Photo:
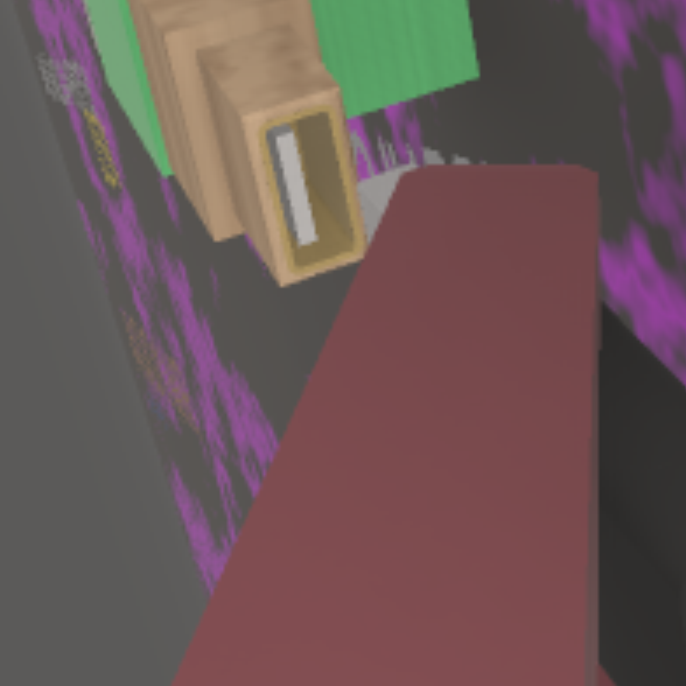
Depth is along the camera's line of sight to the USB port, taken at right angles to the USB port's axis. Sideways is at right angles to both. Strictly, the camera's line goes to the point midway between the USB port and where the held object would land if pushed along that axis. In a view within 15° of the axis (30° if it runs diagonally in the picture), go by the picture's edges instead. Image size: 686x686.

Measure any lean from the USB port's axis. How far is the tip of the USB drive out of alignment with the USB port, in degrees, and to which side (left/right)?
2 degrees, left
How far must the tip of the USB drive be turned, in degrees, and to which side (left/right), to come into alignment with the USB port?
2 degrees, right
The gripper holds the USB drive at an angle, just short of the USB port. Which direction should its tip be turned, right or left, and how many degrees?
Right, 2 degrees
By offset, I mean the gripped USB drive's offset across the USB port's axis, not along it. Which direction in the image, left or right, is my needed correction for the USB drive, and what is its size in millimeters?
Left, 2.9 mm
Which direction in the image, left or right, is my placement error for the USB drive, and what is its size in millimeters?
Right, 2.9 mm
